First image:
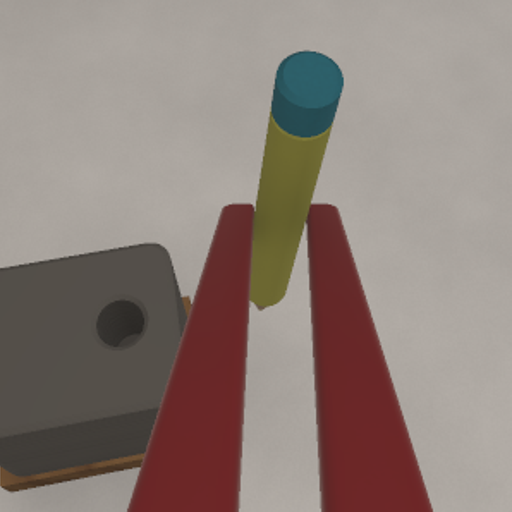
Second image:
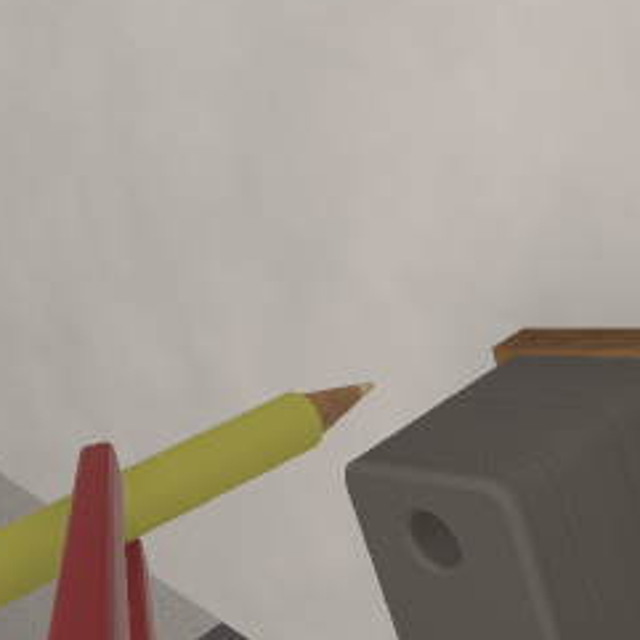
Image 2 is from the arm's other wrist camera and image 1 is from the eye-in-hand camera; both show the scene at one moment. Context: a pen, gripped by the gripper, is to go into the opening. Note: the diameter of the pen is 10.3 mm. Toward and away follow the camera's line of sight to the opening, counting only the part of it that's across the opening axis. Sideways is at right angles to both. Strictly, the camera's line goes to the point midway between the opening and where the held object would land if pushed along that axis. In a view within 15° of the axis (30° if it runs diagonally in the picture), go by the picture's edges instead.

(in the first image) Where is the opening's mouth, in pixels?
[119, 321]
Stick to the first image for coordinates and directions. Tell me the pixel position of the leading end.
[260, 309]
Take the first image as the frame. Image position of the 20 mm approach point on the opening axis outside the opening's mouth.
[106, 295]
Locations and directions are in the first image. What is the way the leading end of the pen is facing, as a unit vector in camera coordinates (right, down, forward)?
[-0.09, 0.53, 0.84]
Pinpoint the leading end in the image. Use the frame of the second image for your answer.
[372, 384]
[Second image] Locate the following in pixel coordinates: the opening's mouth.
[430, 542]
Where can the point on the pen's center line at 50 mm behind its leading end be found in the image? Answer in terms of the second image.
[145, 495]
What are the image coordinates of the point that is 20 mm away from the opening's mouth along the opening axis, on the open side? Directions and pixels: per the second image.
[357, 596]
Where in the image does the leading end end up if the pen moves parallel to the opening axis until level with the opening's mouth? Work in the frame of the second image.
[394, 371]
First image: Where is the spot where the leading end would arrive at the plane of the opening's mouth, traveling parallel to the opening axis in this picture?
[260, 316]
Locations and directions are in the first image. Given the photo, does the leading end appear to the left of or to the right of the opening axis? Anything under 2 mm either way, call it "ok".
Right
